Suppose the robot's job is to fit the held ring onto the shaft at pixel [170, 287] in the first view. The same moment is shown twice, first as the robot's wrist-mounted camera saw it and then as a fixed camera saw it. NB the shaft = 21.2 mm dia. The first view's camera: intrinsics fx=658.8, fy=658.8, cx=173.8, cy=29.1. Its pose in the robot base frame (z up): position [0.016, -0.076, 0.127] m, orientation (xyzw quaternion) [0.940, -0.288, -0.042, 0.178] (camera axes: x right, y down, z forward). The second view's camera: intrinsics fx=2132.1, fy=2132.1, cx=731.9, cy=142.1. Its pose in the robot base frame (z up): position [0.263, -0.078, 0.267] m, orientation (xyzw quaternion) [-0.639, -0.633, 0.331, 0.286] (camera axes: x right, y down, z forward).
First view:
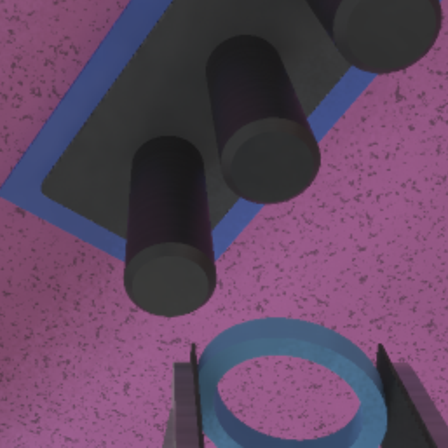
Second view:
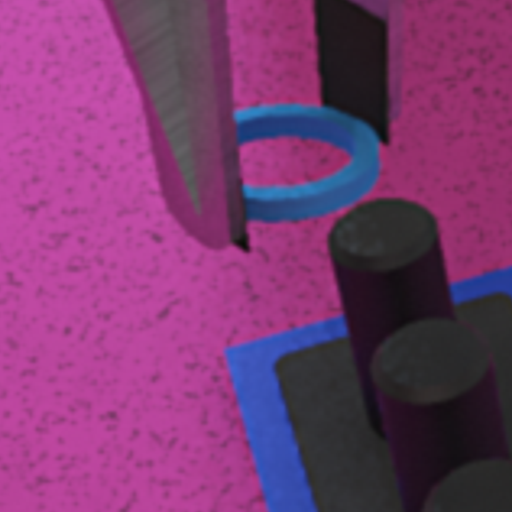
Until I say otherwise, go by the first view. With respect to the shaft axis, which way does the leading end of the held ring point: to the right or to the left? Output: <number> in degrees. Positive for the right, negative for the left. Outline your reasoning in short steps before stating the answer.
Leading end at (287, 388)
10 mm back along its center line: (286, 439)
If it were straight, that would be at (298, 439)
The difference has a component of 11.7 px to the left
At about 5.93 px/mm, that's 11.7 / 5.93 = 2.0 mm
Its back end leans asin(2.0 / 10) = 12° that way, so its leading end points to the right
Answer: +12
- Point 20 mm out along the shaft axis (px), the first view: (172, 361)
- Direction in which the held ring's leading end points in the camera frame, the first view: [0.18, -0.36, 0.92]
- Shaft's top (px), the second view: (380, 226)
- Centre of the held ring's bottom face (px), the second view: (281, 173)
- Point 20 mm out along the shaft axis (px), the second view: (363, 142)
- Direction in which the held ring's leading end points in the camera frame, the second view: [-0.05, 0.88, 0.48]
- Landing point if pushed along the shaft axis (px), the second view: (311, 293)
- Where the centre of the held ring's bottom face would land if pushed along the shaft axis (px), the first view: (264, 278)
